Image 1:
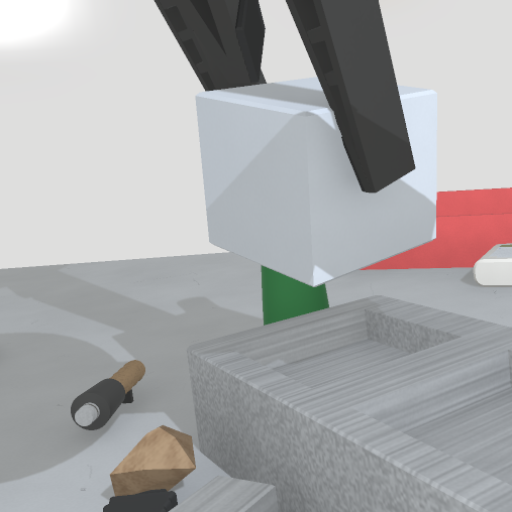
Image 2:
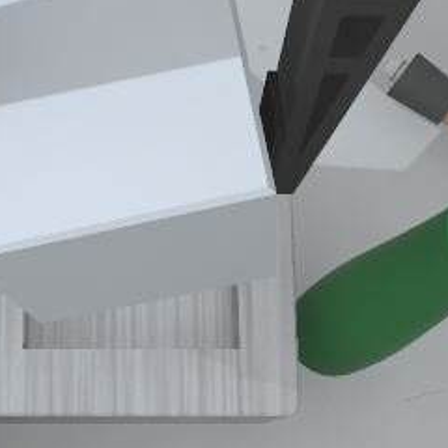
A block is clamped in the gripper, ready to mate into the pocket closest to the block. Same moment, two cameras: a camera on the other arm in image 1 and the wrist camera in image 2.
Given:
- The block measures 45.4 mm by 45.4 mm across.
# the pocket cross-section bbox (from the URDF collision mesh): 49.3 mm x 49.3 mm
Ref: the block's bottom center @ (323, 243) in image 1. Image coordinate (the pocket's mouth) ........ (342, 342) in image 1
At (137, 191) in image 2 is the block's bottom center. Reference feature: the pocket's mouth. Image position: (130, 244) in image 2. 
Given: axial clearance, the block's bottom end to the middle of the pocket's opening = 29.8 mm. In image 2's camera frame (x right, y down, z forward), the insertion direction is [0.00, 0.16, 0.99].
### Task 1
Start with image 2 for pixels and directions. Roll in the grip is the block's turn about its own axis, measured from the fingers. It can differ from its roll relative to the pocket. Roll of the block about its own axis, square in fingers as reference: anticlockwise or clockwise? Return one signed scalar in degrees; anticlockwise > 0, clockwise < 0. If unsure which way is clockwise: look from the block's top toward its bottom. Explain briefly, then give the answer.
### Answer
Across its bottom, its midline runs from (32, 215) to (248, 167)
Square in the fingers, that would run from (31, 199) to (250, 183)
So it's rolled about 9° anticlockwise
So: +9

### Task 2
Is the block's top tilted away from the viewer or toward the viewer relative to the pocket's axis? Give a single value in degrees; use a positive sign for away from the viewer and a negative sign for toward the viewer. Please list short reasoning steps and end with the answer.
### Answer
Bottom at (137, 191)
30 mm back along its center line: (107, 122)
If it were straight, that would be at (143, 128)
The difference has a component of 4.9 px away from the viewer
At about 5.92 px/mm, that's 4.9 / 5.92 = 0.8 mm
Its top leans asin(0.8 / 30) = 2° that way, so its bottom points toward the viewer
So: +2

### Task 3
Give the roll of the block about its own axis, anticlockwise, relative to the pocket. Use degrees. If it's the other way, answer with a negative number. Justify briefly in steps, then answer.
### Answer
Across its bottom, its midline runs from (32, 215) to (248, 167)
Matched to the pocket, that would run from (31, 199) to (250, 183)
So it's rolled about 9° anticlockwise
So: +9

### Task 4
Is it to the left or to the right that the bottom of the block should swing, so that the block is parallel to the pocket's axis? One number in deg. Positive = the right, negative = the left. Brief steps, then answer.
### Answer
Bottom at (137, 191)
30 mm back along its center line: (107, 122)
If it were straight, that would be at (143, 128)
The difference has a component of 37.1 px to the left
At about 6.25 px/mm, that's 37.1 / 6.25 = 5.9 mm
Its top leans asin(5.9 / 30) = 11° that way, so its bottom points to the right
So: -11

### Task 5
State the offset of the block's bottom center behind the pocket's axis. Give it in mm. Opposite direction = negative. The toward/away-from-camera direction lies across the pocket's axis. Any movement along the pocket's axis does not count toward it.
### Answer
+2.4
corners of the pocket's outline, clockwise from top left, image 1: (228, 347), (364, 309), (462, 336), (311, 388)
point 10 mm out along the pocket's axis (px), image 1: (338, 309)
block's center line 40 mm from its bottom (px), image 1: (317, 103)
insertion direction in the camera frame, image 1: [0.09, 0.99, 0.13]
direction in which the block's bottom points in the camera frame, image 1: [0.01, 0.95, 0.31]
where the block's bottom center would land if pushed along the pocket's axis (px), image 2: (133, 234)
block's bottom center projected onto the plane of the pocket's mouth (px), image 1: (334, 344)
